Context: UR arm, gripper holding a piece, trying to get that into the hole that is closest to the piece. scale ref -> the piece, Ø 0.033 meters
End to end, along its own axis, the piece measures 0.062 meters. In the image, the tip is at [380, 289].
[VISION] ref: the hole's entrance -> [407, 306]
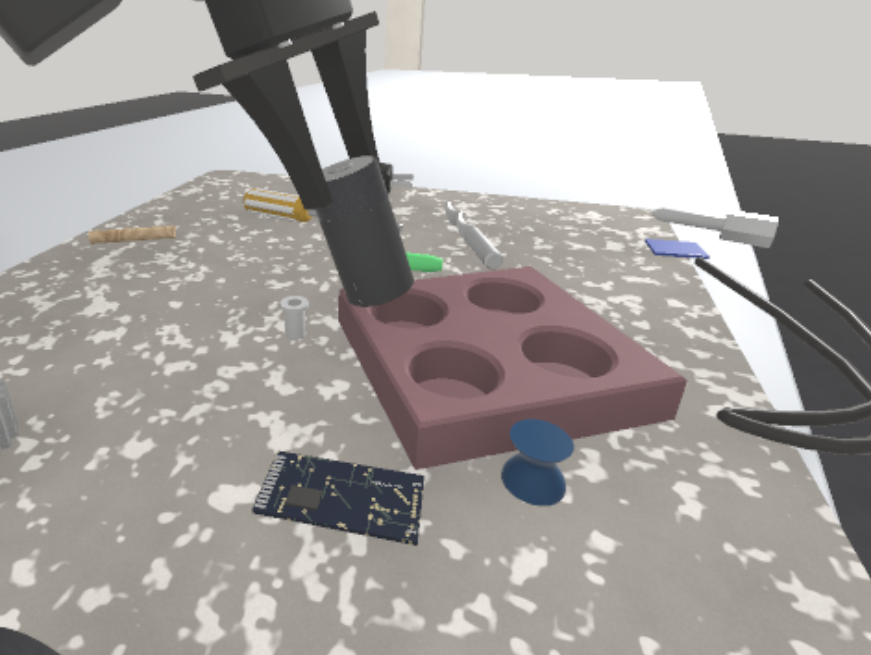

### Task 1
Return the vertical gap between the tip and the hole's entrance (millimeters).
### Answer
7
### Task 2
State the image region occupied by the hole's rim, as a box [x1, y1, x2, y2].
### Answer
[370, 290, 444, 325]
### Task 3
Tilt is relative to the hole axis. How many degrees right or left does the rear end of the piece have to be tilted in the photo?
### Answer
19° right.
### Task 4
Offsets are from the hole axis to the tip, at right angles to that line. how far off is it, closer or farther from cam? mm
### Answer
farther, 4 mm
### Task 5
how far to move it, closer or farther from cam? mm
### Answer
closer, 4 mm
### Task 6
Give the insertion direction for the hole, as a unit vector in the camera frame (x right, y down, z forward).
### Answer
[0.01, 0.91, 0.42]
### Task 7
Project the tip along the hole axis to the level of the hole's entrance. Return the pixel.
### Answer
[380, 301]
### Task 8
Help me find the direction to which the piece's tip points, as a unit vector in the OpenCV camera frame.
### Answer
[0.33, 0.88, 0.36]
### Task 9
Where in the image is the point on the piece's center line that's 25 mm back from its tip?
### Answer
[364, 242]
